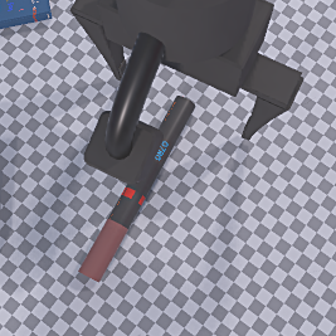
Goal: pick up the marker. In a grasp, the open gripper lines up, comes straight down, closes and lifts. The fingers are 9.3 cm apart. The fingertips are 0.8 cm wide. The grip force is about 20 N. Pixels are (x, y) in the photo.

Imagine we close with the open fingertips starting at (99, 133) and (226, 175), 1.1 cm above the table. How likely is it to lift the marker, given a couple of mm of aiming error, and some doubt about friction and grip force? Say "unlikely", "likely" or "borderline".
borderline
